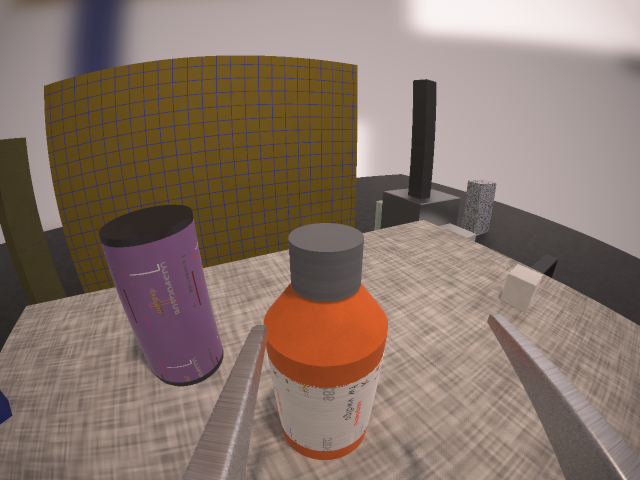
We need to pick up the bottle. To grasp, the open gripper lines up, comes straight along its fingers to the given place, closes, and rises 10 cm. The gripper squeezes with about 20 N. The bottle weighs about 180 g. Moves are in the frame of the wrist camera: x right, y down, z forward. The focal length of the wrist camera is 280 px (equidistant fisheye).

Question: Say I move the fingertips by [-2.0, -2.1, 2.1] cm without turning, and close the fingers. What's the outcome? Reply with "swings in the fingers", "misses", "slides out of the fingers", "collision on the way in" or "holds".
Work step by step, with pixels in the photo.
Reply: Open fingertips: [225, 258] and [419, 257]
Their height above the table: 12.3 cm
Way in: clear.
The fingers overlap it by 1.2 cm from their tips.
Width at the pads: 2.6 cm
Once gripped, the pads press on it about 10° from head-on.
Weight: about 180 g
Center of mass: [325, 373]
The pads can hold that.
Answer: holds

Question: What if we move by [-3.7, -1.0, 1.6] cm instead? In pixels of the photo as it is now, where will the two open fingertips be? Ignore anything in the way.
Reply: [184, 287] and [382, 288]

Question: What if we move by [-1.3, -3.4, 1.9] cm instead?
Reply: [241, 224] and [437, 224]

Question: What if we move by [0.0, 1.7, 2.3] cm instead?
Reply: [279, 350] and [455, 341]

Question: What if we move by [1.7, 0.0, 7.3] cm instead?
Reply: [320, 289] and [445, 285]
